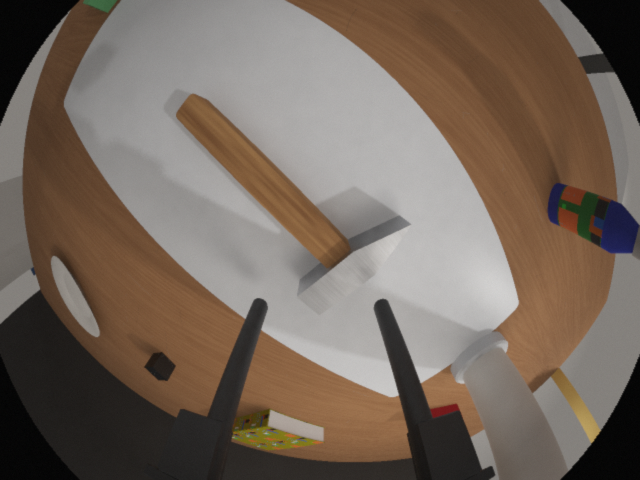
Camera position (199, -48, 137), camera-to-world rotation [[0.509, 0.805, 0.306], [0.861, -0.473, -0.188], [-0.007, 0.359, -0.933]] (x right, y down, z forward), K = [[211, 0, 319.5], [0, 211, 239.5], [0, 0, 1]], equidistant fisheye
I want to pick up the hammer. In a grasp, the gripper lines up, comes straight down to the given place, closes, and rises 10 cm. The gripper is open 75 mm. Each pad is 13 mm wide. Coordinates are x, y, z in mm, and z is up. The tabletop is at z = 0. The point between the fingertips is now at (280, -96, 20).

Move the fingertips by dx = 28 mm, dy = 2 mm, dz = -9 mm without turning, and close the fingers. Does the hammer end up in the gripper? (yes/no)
no

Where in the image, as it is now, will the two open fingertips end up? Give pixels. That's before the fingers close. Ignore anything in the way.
(293, 320) and (385, 318)

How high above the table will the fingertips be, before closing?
11 mm
